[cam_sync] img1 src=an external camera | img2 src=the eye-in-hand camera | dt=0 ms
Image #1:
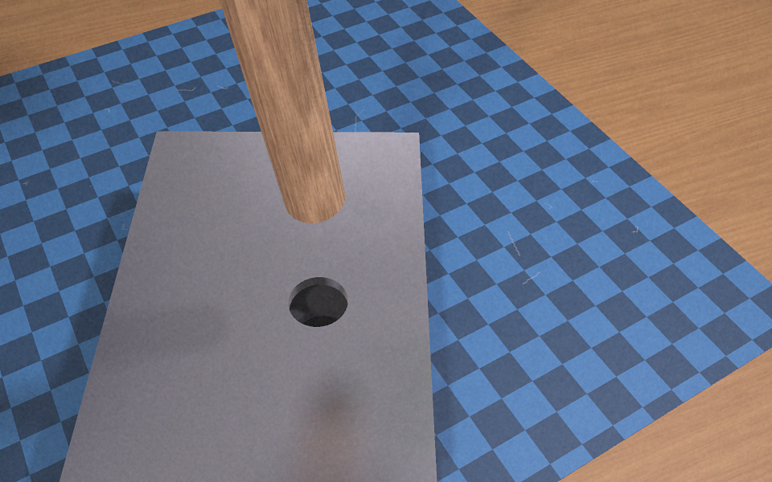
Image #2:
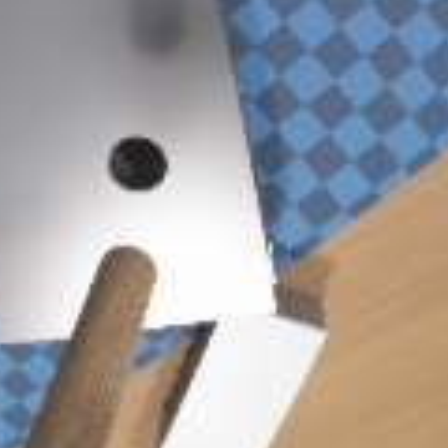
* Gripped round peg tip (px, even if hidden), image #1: (316, 203)
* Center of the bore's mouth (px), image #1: (318, 301)
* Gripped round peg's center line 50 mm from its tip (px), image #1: (273, 35)
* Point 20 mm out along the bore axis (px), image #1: (313, 260)
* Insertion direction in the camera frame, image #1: [-0.01, 0.62, 0.78]
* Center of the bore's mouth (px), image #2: (137, 165)
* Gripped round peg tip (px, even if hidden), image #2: (130, 265)
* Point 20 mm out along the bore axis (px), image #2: (129, 192)
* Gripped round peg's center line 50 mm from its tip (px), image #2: (79, 410)
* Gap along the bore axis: 50.5 mm
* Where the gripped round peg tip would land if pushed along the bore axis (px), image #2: (151, 182)
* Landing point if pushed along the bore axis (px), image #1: (326, 319)
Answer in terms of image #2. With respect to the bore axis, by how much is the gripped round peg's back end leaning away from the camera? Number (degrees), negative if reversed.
7
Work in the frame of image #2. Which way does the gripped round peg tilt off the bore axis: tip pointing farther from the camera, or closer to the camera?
Closer
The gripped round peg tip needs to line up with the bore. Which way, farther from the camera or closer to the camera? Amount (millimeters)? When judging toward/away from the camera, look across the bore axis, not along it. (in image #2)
Closer, 4.1 mm
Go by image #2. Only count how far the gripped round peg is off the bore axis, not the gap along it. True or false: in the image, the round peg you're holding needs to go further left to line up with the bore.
True
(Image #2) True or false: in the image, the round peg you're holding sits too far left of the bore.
False
